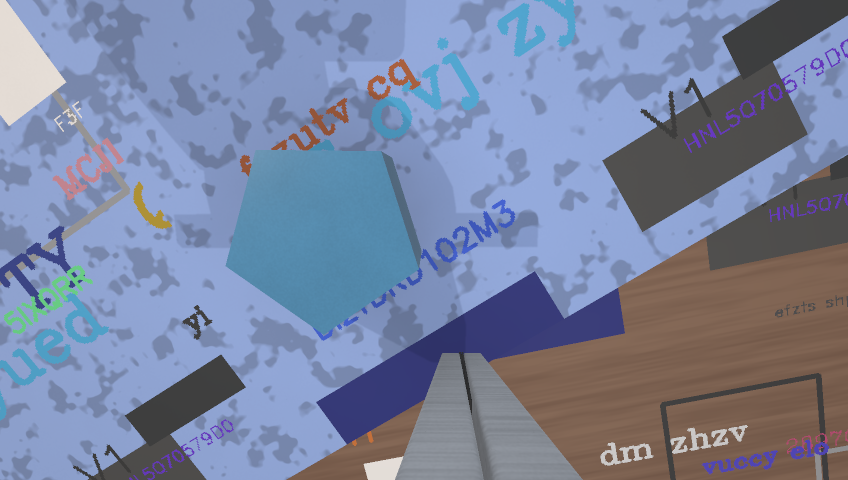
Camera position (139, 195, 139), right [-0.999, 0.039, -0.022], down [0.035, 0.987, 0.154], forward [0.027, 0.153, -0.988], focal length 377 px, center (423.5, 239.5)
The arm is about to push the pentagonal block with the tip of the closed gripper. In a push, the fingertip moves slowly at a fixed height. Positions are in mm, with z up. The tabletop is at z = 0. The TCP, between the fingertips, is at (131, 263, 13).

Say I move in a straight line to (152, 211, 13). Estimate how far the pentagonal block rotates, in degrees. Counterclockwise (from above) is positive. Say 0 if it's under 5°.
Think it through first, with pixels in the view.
The push goes from (460, 372) to (393, 230).
In the view, it goes mostly up.
The center of mass is at (333, 229).
The push's line passes right of the center of mass.
Pushing up, right of the center of mass, turns it counterclockwise.
Answer: 31

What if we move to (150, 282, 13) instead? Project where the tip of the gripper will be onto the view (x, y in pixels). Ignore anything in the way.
(409, 422)
